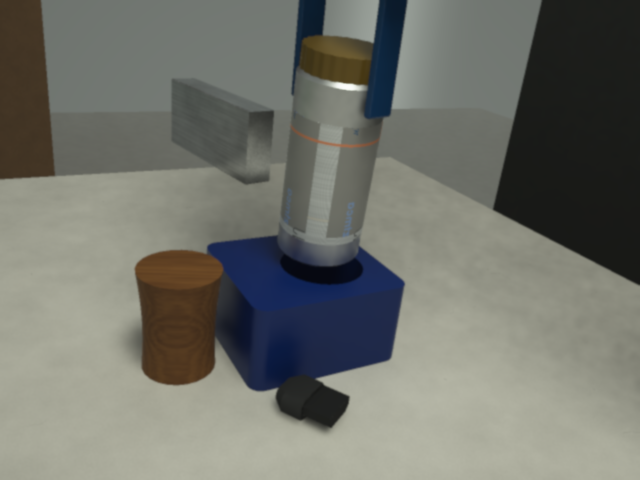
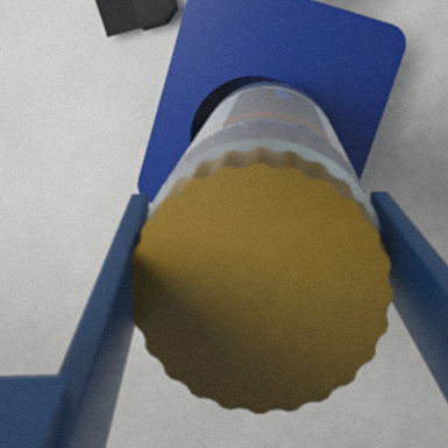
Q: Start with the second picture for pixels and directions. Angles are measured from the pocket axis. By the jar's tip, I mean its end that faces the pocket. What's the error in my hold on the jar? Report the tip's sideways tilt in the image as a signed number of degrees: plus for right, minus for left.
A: 5°

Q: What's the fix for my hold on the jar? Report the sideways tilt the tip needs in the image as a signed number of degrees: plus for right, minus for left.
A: -5°

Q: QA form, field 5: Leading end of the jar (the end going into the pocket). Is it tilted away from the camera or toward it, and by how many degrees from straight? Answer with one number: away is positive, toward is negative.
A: 5°

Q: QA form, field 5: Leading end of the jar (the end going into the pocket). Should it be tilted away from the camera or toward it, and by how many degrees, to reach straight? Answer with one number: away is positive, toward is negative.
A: -5°

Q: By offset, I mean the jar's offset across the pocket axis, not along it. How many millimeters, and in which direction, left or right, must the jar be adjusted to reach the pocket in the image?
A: 4.9 mm, left

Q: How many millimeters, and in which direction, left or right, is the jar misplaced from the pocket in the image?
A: 4.9 mm, right

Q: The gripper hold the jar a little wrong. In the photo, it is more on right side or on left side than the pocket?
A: Right side
